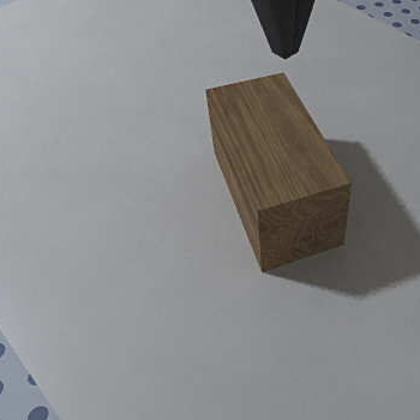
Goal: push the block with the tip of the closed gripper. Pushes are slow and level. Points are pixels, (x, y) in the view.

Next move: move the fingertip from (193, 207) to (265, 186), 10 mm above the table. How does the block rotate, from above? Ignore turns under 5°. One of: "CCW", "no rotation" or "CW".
no rotation
